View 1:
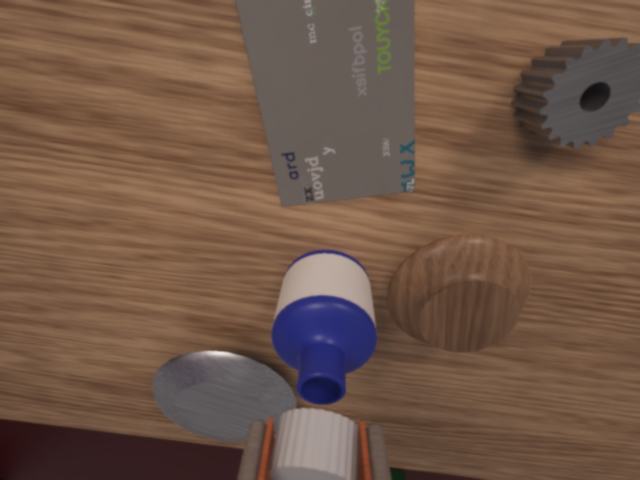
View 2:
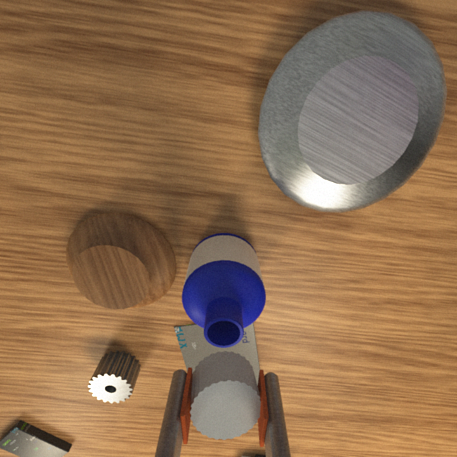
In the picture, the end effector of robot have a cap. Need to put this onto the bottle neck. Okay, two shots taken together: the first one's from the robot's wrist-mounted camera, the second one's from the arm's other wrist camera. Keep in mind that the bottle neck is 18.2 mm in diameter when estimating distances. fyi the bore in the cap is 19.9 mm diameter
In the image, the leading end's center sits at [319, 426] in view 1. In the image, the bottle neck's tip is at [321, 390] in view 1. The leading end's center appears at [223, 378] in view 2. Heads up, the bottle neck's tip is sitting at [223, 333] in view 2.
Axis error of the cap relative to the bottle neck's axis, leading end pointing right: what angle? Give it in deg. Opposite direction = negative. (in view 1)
4.6

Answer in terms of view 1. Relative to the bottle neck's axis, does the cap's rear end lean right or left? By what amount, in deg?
4.6 deg left

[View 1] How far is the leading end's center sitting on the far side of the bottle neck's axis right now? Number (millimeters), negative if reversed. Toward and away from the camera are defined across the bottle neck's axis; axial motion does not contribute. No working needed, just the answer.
-7

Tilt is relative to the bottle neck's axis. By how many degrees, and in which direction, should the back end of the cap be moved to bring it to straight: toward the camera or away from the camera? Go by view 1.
10.4°, toward the camera

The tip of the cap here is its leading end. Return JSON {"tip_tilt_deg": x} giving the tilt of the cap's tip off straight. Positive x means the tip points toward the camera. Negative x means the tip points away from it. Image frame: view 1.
{"tip_tilt_deg": 10.4}
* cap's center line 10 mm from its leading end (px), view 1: [314, 463]
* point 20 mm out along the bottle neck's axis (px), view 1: [318, 448]
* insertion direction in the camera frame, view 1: [0.05, -0.50, 0.86]
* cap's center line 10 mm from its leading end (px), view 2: [225, 400]
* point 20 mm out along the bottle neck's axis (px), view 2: [223, 374]
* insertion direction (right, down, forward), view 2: [-0.01, -0.39, 0.92]
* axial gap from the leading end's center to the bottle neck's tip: 17 mm
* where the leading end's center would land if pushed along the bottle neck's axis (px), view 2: [223, 344]
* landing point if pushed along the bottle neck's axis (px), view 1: [321, 378]
